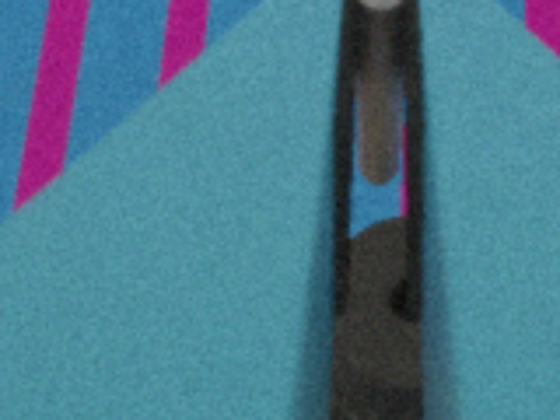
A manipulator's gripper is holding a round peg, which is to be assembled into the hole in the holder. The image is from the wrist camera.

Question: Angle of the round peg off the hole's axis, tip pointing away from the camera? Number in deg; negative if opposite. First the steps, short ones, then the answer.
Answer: Tip at (378, 173)
30 mm back along its center line: (380, 14)
If it were straight, that would be at (370, 37)
The difference has a component of 22.8 px away from the camera
At about 11.19 px/mm, that's 22.8 / 11.19 = 2.0 mm
Its tail end leans asin(2.0 / 30) = 4° that way, so its tip points toward the camera
Answer: -4
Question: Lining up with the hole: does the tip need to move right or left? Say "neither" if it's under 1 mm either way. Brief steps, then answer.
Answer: Tip at (378, 173), hole at (410, 298)
Gap along the axis ≈ 21.4 mm
Pushed straight in, it lands at (383, 246)
Its miss has a component of 24.5 px left
Scale that way ≈ 9.56 px/mm
Offset = 24.5 / 9.56 = 2.6 mm
Answer: right
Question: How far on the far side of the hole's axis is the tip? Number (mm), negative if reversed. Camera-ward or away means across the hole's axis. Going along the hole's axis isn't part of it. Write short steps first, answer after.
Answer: Tip at (378, 173), hole at (410, 298)
Gap along the axis ≈ 21.4 mm
Pushed straight in, it lands at (383, 246)
Its miss has a component of 53.0 px away from the camera
Scale that way ≈ 9.27 px/mm
Offset = 53.0 / 9.27 = 5.7 mm
Answer: 5.7
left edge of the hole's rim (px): (388, 299)
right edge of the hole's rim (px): (432, 298)
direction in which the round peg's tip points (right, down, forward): [0.01, 0.55, 0.84]
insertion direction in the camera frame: [0.04, 0.49, 0.87]
